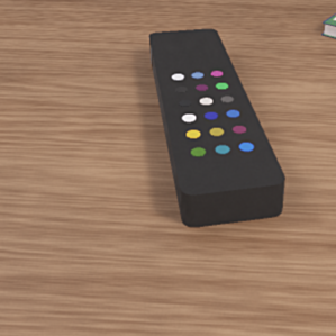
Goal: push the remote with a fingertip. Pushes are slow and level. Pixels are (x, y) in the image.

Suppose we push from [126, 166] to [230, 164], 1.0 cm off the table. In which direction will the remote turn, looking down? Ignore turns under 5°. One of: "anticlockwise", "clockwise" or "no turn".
anticlockwise
